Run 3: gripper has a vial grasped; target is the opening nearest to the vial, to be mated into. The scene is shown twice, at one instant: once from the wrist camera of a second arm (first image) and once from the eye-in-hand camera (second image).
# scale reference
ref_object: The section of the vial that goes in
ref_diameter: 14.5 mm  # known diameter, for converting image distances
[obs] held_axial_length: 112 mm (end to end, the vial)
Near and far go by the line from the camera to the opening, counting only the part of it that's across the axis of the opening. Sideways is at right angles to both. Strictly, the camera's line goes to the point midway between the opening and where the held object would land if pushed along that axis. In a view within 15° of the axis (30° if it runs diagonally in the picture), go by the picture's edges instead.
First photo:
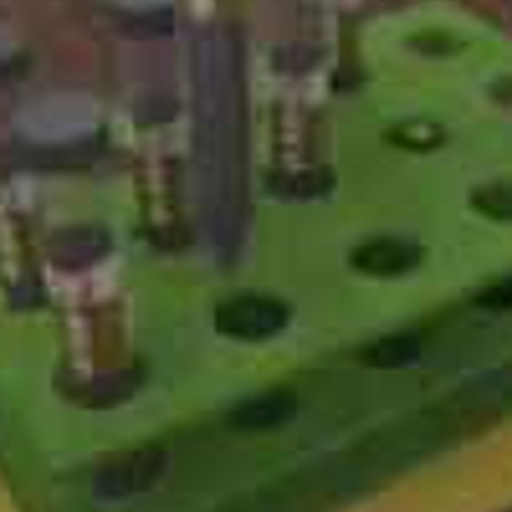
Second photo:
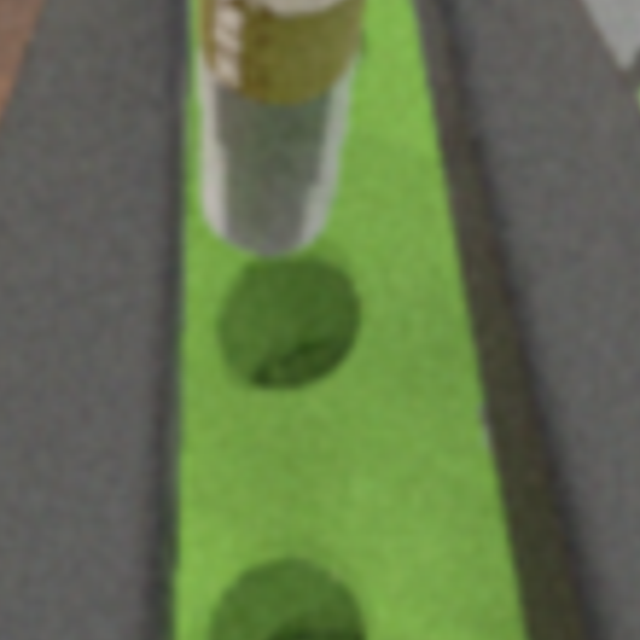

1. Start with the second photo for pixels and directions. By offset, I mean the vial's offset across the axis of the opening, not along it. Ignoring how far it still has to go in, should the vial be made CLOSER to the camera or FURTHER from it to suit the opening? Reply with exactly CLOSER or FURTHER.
CLOSER

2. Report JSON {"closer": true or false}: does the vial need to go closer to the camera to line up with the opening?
{"closer": true}

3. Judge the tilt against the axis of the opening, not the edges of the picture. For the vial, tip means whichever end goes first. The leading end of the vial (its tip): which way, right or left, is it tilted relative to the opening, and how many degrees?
Left, 9°

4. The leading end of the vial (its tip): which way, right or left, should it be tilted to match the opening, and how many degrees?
Right, 9°

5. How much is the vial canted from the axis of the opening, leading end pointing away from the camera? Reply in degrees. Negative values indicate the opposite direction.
12

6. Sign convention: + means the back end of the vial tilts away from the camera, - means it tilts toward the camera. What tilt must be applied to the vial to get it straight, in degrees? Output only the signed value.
+12

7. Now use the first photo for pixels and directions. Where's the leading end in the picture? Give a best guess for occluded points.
[228, 274]

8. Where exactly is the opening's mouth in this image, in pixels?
[251, 309]

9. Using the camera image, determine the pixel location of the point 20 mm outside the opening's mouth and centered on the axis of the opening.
[246, 235]

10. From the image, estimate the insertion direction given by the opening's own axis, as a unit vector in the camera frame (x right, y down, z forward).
[0.05, 0.82, 0.57]

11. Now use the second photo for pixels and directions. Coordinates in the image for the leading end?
[264, 229]

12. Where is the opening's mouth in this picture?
[285, 313]

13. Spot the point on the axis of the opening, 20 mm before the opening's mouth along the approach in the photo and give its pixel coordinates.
[250, 239]

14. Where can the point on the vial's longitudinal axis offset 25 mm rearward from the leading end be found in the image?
[270, 151]

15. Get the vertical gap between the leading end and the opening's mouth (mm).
12.1

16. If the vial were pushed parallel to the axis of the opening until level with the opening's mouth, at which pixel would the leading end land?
[284, 274]

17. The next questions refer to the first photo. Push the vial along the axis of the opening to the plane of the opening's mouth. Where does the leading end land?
[232, 318]
